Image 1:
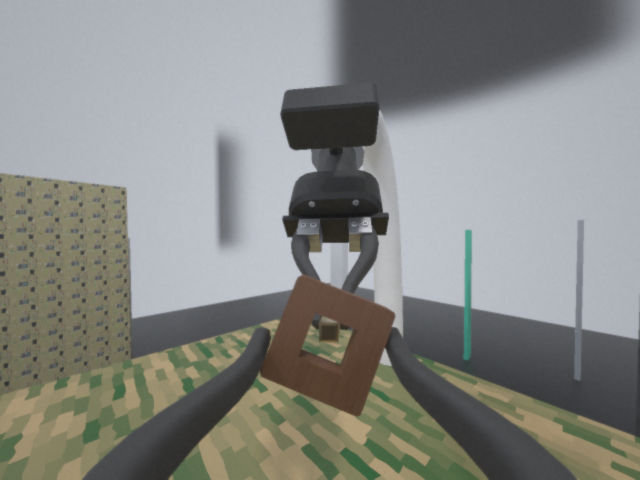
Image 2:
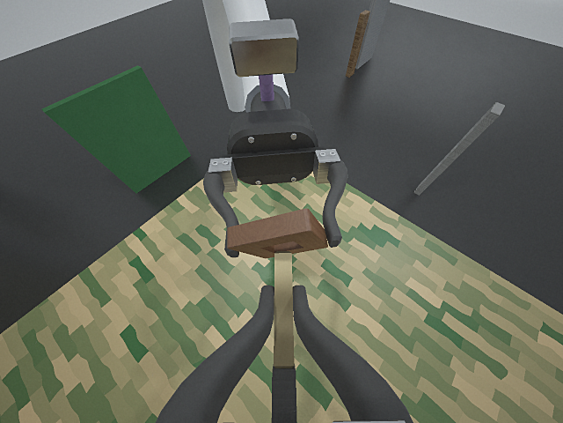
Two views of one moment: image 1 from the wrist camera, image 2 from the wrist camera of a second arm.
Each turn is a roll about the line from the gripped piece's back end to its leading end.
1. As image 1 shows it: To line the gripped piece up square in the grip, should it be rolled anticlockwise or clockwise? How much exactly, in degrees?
22 degrees anticlockwise
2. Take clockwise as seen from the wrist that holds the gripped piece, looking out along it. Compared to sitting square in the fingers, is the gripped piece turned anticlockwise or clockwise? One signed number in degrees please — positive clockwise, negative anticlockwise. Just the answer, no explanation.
22
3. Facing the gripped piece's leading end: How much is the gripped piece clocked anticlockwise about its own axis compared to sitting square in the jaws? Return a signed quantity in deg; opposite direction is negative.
22
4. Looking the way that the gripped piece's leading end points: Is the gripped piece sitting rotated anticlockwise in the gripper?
no
